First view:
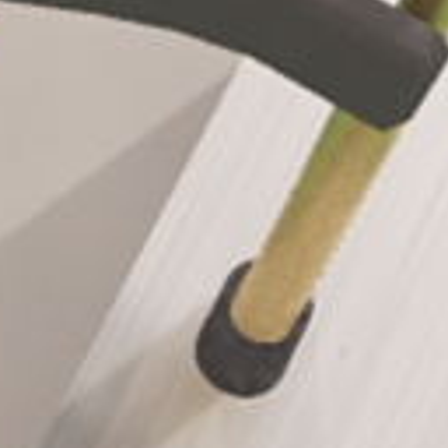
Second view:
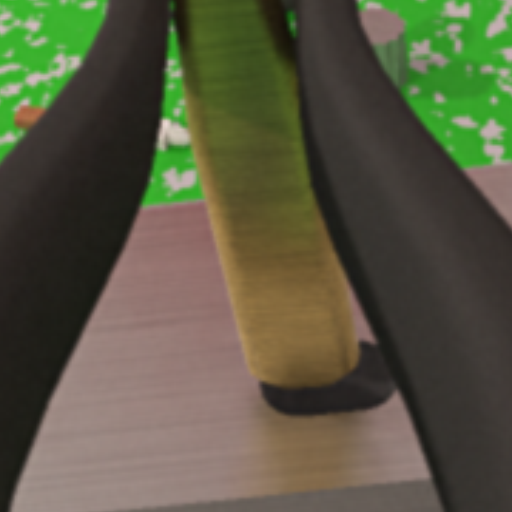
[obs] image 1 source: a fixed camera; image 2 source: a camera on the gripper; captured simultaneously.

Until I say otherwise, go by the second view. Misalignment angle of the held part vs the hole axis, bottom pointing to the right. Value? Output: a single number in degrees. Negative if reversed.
3
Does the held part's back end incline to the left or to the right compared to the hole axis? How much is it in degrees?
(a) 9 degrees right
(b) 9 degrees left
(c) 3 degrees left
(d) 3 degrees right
c
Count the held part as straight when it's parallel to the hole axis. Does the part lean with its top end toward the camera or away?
toward
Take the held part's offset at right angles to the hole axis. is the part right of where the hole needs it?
no
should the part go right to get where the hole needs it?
yes
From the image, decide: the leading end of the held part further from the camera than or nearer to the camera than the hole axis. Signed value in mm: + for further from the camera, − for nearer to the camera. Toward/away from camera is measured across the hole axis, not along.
0.3
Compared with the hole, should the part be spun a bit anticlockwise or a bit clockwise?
anticlockwise
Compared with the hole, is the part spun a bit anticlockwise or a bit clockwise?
clockwise
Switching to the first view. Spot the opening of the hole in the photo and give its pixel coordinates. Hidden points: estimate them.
[254, 327]
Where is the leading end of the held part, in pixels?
[269, 304]
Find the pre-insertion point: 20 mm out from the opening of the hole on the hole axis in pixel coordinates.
[297, 258]
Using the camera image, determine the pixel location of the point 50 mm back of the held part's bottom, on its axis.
[384, 90]
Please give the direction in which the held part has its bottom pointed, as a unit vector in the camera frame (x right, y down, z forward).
[-0.05, 0.48, 0.88]
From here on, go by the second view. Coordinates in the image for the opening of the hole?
[328, 377]
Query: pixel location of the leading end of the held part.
[306, 372]
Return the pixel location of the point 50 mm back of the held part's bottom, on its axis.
[252, 124]
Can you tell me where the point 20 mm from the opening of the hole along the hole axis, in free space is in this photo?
[317, 284]
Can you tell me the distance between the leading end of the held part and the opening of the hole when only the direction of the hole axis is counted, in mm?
1.2 mm
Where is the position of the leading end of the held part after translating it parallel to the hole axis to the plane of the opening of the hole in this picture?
[306, 378]
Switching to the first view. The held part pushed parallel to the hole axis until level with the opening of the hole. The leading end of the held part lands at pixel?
[267, 308]
